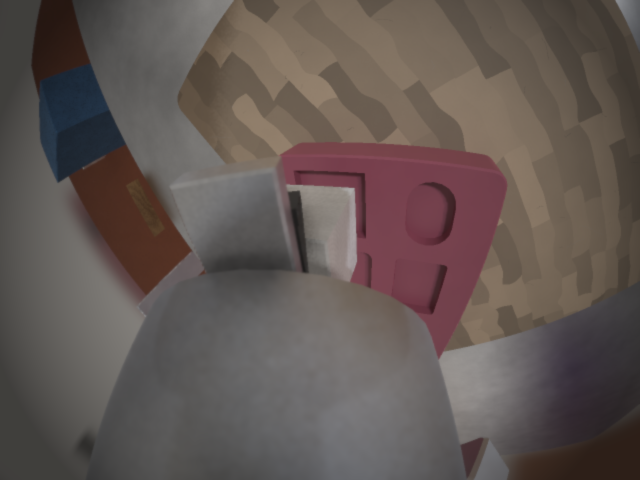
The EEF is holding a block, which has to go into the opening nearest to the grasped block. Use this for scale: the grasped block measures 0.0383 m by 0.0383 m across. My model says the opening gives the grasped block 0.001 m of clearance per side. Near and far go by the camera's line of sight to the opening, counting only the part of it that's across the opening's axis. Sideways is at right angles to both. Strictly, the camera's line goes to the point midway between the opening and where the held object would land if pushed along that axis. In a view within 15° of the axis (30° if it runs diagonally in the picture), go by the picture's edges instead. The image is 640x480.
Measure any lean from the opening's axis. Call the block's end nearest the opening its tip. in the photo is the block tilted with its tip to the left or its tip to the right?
left
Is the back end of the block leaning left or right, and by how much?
Right, 2°
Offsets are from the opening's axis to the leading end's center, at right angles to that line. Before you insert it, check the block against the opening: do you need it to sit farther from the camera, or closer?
Farther
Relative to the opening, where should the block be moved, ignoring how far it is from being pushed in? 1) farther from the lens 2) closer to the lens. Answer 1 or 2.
1
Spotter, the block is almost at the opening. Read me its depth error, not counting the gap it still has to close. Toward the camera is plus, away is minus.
+7.0 mm
